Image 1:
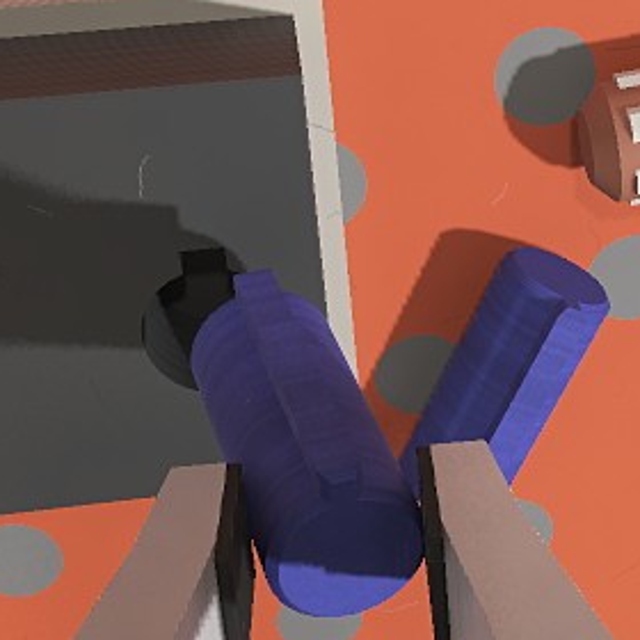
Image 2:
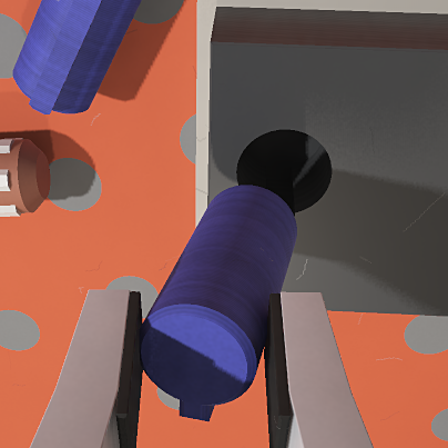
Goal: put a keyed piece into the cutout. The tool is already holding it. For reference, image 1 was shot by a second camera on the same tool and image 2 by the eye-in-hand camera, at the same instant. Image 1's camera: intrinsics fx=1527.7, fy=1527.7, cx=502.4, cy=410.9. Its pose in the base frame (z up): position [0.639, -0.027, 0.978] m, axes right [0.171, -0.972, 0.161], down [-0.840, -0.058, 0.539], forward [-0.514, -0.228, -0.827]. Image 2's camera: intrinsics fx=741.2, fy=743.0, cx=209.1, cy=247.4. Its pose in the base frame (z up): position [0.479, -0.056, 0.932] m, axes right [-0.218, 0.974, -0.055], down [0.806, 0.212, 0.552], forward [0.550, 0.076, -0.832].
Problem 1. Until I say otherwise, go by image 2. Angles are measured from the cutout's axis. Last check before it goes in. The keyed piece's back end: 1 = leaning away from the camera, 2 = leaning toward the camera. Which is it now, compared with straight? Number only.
2
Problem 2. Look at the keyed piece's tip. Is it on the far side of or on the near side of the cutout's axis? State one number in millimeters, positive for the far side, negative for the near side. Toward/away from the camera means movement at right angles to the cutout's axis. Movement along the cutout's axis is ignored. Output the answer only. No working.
3.8
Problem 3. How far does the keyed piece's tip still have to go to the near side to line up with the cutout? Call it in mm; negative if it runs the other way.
3.8
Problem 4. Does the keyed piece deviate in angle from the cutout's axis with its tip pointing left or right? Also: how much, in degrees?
10.5 degrees right
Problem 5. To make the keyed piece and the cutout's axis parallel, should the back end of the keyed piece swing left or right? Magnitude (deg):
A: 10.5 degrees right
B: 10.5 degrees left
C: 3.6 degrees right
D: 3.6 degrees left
A
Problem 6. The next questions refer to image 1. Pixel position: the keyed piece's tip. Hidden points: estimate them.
(260, 347)
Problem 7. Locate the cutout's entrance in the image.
(214, 332)
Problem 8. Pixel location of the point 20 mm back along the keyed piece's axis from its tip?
(301, 444)
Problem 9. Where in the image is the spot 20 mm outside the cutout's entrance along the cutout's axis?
(215, 417)
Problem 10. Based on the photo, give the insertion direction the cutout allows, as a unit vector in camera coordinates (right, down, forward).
[-0.16, -0.54, 0.83]
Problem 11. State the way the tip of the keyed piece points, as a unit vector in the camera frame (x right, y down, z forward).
[-0.35, -0.56, 0.75]
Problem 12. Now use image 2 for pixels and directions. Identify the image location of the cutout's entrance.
(283, 173)
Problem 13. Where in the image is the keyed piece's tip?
(251, 225)
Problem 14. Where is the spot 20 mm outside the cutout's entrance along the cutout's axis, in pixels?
(287, 229)
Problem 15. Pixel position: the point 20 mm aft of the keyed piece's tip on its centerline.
(226, 284)
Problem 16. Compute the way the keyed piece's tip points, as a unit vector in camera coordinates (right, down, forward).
[0.24, -0.48, 0.84]
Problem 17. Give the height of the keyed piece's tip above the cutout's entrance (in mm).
12.4
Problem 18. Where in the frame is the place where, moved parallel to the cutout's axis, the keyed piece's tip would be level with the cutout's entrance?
(251, 191)
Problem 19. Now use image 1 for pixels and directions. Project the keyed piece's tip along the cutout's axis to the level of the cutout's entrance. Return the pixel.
(257, 297)
